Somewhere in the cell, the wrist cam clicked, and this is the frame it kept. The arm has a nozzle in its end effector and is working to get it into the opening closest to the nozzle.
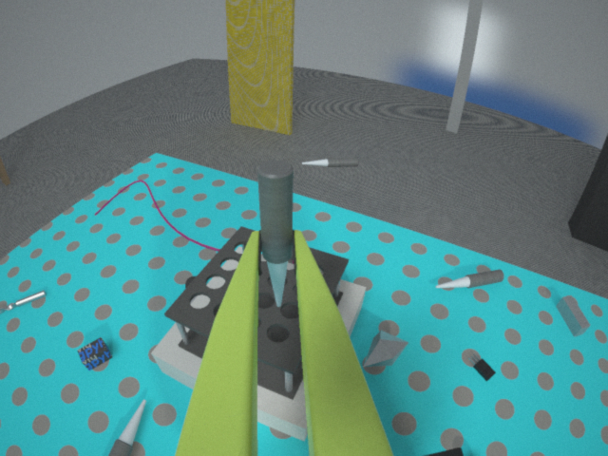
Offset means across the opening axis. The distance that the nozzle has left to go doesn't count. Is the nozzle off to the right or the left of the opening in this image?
The right

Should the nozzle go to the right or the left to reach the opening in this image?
The left
